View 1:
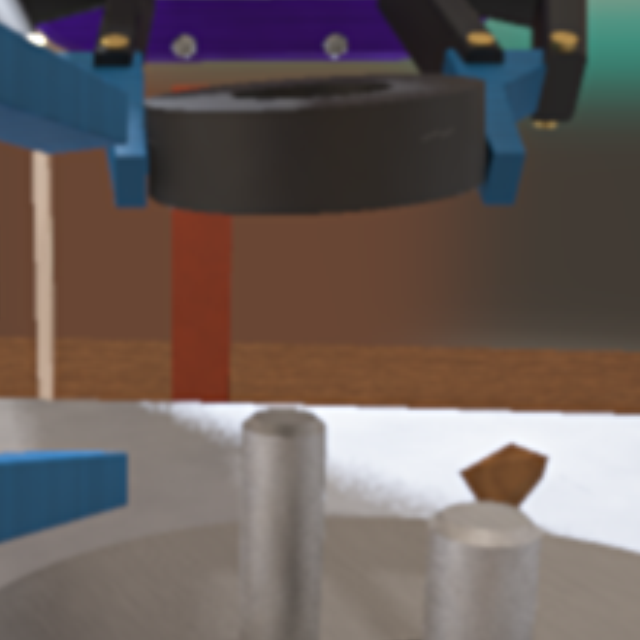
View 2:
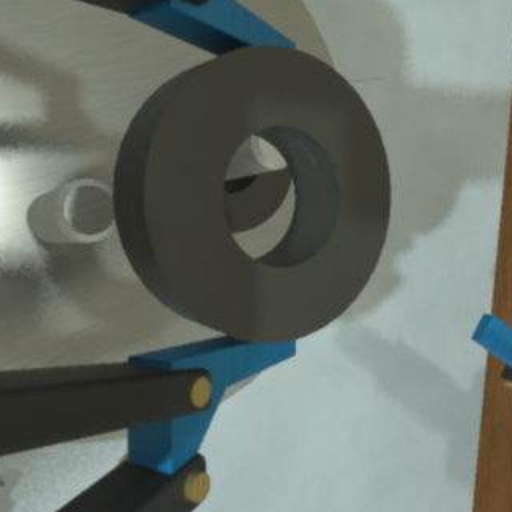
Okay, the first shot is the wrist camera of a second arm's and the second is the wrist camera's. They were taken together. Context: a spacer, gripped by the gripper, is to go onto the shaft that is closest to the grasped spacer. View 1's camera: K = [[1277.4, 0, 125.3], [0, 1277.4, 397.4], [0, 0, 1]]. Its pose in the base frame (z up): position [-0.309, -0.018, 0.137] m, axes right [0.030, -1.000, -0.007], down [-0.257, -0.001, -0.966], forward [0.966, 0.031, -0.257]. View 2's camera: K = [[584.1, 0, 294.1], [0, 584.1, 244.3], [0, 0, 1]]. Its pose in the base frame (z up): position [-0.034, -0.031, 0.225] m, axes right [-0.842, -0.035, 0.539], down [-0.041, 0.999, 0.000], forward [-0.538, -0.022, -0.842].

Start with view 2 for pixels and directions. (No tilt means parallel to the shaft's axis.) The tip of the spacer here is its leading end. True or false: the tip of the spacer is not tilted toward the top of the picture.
False

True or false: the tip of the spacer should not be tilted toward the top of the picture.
True

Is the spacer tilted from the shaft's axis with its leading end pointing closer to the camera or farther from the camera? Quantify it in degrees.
closer, 2°

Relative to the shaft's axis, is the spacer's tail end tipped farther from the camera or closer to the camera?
farther

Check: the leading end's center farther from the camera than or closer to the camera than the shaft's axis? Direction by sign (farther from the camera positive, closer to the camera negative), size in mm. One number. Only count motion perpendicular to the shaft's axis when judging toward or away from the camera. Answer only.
+20.2
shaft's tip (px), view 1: (284, 415)
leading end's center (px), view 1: (313, 185)
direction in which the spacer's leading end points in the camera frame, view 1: [0.07, 0.95, 0.31]
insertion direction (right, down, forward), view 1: [0.01, 0.97, 0.26]
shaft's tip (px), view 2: (89, 210)
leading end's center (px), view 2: (243, 197)
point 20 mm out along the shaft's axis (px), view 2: (111, 205)
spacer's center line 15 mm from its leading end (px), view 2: (283, 197)
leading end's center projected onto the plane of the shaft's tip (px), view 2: (166, 208)
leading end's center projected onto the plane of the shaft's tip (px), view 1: (305, 446)
